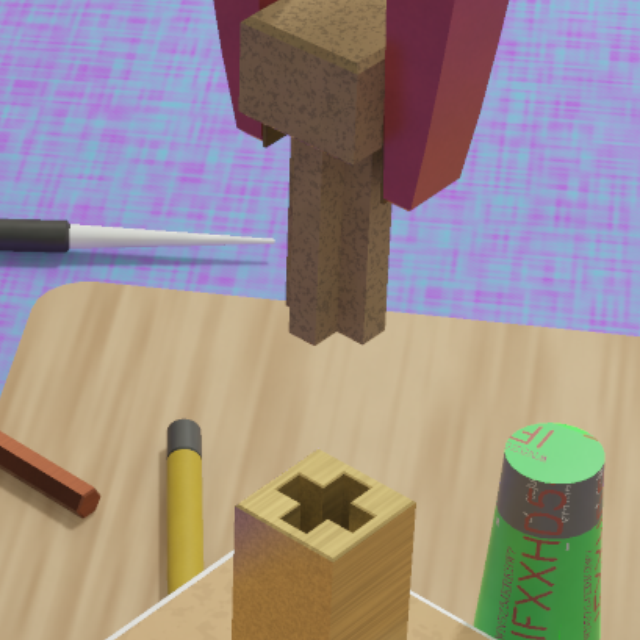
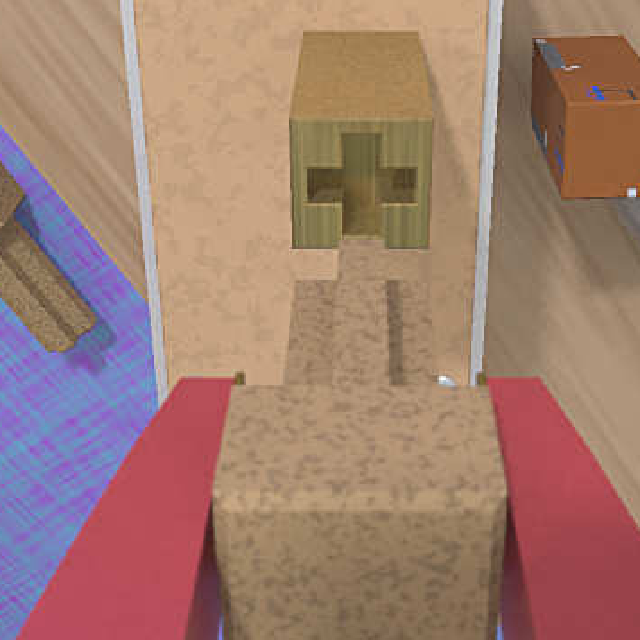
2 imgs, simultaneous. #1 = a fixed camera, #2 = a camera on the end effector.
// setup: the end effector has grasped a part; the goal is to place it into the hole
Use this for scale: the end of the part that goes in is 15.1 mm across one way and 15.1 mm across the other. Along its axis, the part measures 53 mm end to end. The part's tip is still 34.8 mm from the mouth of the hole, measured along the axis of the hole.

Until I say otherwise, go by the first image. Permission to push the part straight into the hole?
Yes. It's lined up and straight, so push it straight in.
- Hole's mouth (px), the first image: (325, 502)
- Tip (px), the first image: (334, 321)
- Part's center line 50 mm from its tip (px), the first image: (347, 30)
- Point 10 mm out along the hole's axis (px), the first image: (327, 451)
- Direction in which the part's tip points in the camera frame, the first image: [0.03, 0.80, 0.59]
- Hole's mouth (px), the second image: (361, 186)
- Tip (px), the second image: (361, 296)
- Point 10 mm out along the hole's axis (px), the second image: (361, 213)
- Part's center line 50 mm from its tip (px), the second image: (359, 589)
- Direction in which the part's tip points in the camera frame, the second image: [0.00, -0.46, 0.89]
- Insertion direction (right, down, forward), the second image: [0.00, -0.46, 0.89]
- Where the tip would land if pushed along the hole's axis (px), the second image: (361, 185)
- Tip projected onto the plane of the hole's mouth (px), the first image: (326, 502)
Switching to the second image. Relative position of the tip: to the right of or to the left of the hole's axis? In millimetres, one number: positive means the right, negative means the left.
0.1
